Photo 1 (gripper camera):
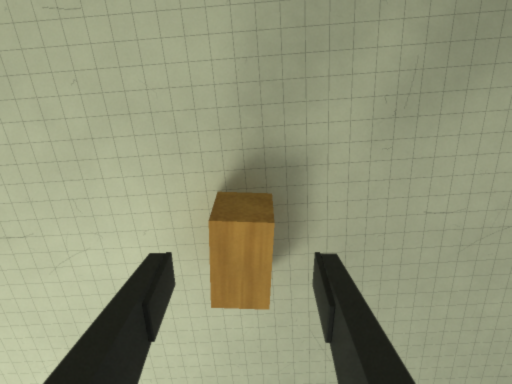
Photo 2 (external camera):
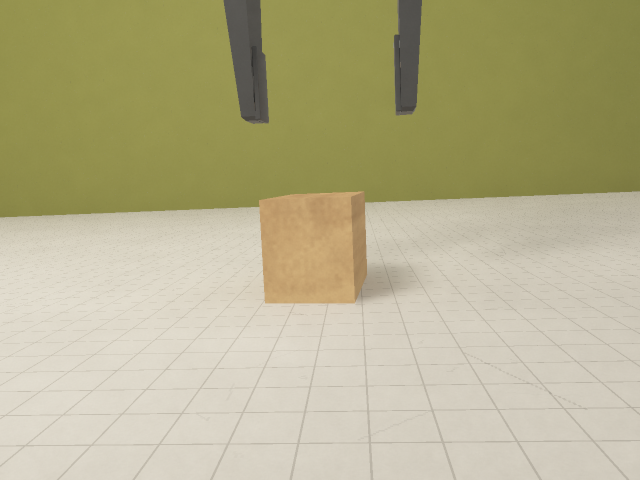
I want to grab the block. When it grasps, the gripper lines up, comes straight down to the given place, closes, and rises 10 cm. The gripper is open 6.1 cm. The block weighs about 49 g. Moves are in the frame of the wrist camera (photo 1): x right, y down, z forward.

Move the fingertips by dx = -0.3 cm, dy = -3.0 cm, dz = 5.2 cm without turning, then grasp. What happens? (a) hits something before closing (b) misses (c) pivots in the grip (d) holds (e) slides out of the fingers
d

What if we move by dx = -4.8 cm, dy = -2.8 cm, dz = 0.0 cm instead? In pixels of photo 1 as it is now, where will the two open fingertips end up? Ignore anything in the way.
[65, 205] and [203, 205]

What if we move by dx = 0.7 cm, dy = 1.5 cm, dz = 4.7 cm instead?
[206, 275] and [311, 275]

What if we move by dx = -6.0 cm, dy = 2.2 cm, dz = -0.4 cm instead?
[30, 321] and [173, 322]

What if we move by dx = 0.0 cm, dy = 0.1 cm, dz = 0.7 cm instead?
[176, 267] and [309, 267]

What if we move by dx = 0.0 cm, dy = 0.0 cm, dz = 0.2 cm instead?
[174, 267] and [312, 267]
